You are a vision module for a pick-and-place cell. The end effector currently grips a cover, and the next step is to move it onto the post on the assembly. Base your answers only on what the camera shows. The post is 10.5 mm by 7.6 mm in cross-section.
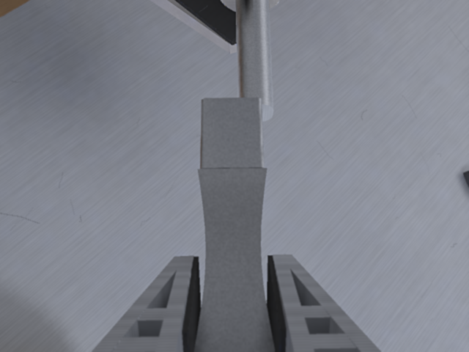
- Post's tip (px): (255, 113)
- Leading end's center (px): (231, 115)
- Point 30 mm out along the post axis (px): (260, 255)
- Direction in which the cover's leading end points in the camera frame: [-0.01, -0.94, 0.34]
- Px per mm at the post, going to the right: 4.6
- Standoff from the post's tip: 1.0 mm
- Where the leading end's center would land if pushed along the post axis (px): (231, 110)
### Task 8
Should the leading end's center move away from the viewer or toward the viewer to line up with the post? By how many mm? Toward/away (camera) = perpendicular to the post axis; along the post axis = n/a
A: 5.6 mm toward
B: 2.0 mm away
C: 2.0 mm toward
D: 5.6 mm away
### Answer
B
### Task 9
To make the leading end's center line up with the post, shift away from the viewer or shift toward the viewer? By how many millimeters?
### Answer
Away, 2.0 mm
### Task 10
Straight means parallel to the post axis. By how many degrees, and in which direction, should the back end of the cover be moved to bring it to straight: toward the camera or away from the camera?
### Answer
7°, away from the camera
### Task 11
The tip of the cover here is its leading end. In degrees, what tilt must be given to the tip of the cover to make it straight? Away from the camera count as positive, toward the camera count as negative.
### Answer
-7°
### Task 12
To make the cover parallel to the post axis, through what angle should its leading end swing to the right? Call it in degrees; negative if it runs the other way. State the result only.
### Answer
0
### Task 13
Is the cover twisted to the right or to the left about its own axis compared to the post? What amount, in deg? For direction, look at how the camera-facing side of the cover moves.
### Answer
Right, 1 degree
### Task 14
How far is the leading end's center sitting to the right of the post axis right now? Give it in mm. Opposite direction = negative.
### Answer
-5.1
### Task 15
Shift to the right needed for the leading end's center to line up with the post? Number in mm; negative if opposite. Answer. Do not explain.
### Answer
+5.1
